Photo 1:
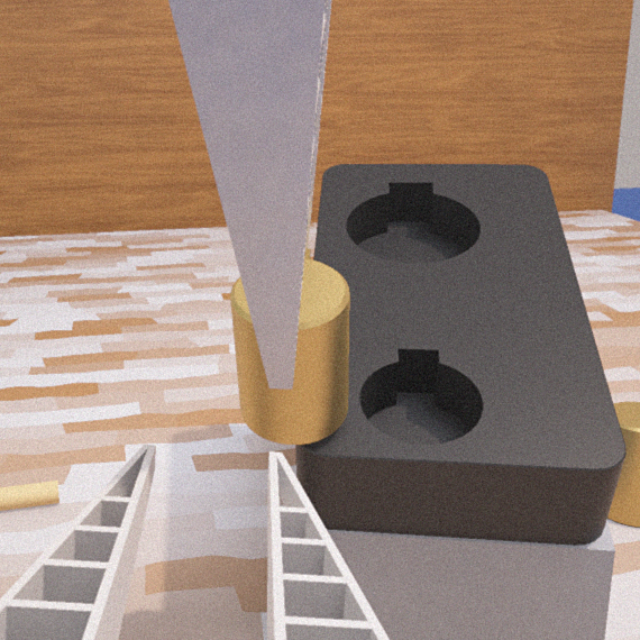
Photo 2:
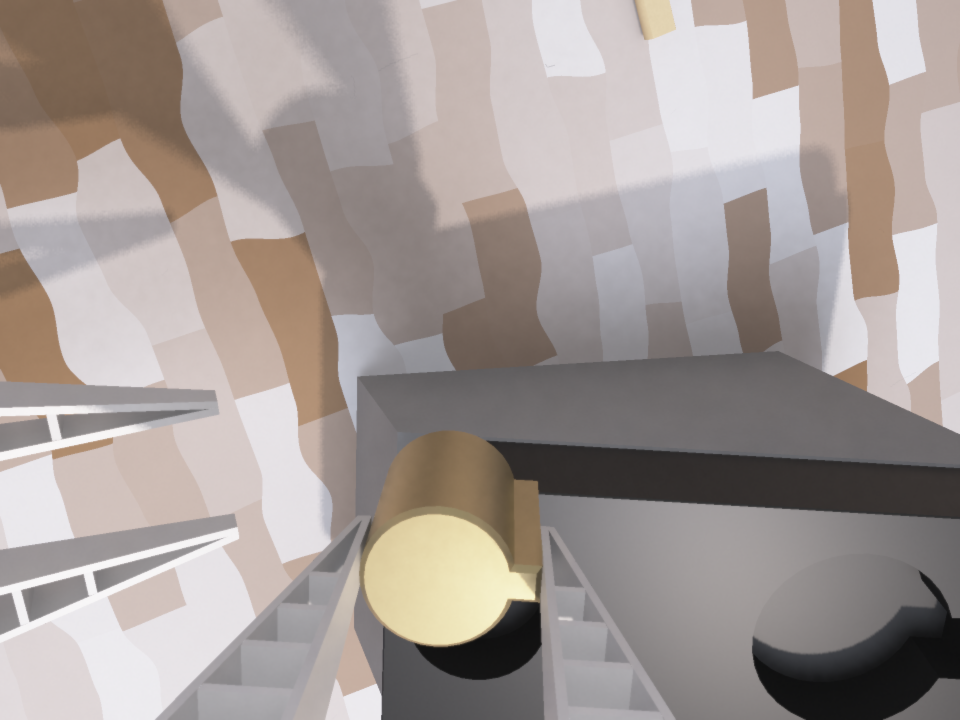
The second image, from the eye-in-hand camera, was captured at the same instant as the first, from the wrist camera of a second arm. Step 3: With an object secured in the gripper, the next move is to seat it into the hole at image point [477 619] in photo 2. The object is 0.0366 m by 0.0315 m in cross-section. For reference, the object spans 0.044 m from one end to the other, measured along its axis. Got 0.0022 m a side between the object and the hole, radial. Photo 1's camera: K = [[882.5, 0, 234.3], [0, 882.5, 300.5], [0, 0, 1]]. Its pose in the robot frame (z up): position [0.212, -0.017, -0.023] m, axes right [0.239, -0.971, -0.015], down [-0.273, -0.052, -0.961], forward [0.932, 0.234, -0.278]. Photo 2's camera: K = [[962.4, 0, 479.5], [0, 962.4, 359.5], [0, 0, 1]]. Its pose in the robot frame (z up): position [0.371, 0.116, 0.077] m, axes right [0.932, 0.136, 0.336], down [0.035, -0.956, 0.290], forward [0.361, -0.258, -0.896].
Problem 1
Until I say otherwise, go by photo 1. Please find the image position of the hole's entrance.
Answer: [420, 399]
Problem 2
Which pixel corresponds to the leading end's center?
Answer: [294, 407]
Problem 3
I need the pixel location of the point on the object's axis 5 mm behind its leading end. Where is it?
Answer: [293, 395]
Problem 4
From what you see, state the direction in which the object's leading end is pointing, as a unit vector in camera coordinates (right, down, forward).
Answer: [0.07, 0.79, 0.61]
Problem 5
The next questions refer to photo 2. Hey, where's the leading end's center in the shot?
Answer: [450, 489]
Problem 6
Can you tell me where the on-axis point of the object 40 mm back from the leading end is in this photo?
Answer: [438, 572]
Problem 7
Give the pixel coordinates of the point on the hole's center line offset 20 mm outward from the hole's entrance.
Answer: [474, 666]
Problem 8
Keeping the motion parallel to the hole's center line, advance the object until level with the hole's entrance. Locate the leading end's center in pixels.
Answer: [451, 485]
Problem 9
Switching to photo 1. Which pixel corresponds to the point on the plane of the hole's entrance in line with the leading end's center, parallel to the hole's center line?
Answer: [294, 413]
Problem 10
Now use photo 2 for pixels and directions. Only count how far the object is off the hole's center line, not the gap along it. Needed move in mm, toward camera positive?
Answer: -36.5 mm
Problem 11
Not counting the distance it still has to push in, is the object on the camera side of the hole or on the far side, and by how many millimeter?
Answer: On the camera side, 36.5 mm.
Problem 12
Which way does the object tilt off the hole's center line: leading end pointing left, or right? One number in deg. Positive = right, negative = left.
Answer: 0
